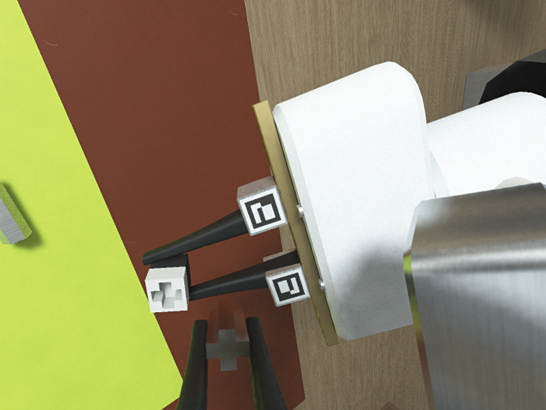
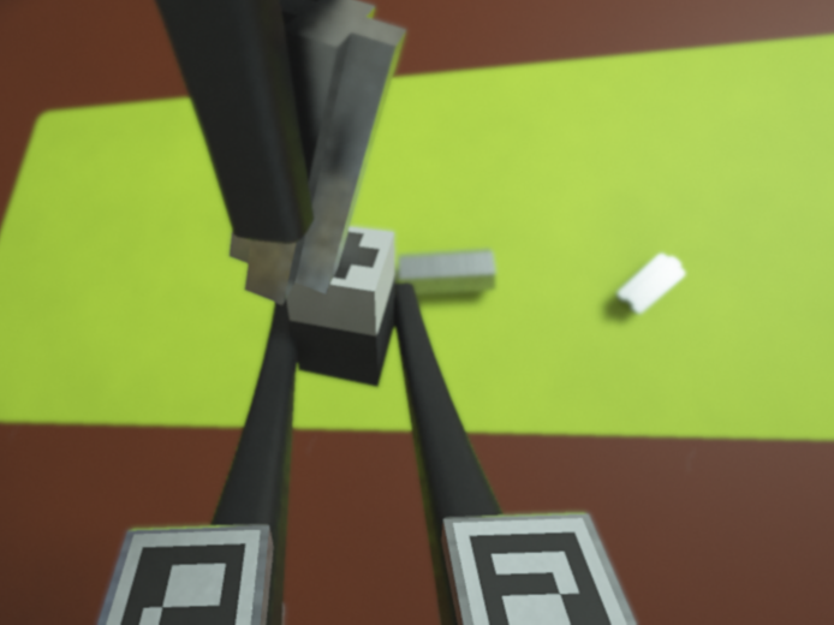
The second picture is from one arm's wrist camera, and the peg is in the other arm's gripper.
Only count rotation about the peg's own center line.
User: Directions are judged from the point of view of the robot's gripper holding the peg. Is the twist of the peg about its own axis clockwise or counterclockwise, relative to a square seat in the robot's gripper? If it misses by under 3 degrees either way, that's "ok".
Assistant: ok
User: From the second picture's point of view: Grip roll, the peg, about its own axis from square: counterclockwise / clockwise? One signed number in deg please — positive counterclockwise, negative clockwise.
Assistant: 0
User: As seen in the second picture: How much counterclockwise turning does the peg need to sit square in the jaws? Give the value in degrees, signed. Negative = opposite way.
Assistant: 0
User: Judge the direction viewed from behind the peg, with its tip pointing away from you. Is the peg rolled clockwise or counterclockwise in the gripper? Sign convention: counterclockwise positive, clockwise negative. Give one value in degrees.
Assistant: 0
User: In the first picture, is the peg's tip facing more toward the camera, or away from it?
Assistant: Away
